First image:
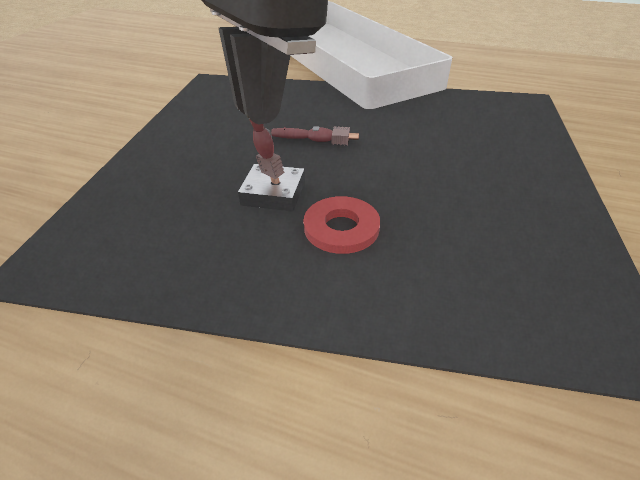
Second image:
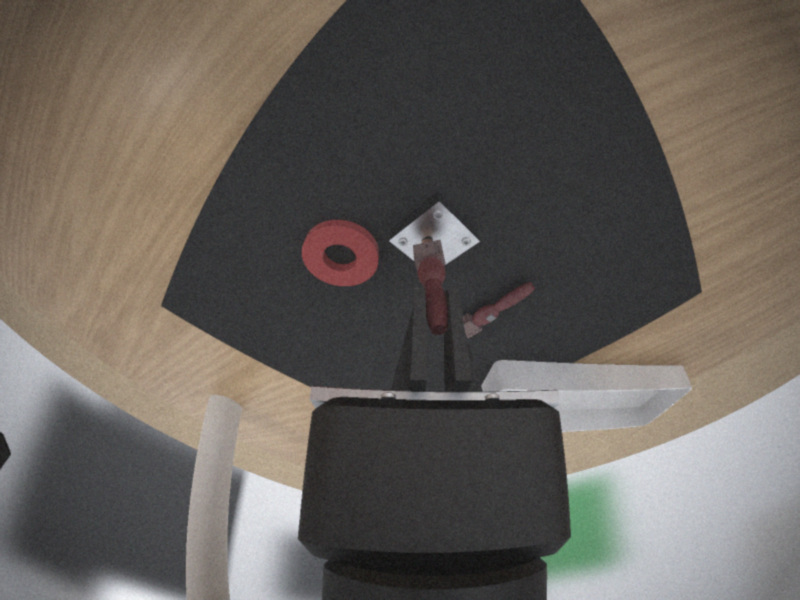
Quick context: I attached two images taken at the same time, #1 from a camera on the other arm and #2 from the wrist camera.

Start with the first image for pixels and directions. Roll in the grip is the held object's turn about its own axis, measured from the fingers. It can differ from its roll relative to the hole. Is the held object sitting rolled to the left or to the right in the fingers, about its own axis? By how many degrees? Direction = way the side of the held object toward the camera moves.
14° right
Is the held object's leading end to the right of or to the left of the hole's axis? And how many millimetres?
0.2 mm right
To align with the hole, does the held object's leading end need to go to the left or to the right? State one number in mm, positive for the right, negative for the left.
-0.2
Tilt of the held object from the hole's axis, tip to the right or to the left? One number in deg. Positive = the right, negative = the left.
9
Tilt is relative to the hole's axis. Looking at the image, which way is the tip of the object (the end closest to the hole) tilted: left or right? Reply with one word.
right
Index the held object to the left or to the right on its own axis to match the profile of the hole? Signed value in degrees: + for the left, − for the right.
-32
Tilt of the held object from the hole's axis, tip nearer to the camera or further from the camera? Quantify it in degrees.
1° further
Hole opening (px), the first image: (275, 182)
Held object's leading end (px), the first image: (275, 181)
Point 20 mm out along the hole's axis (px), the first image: (272, 157)
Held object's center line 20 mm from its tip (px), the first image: (267, 157)
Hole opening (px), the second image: (427, 240)
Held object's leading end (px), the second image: (427, 242)
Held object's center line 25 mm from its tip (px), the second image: (430, 265)
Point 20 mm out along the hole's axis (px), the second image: (427, 264)
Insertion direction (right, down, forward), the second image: [0.04, -0.73, 0.68]
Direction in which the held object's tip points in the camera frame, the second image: [0.00, -0.62, 0.79]
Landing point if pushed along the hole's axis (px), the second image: (427, 241)
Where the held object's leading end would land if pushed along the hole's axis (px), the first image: (275, 182)
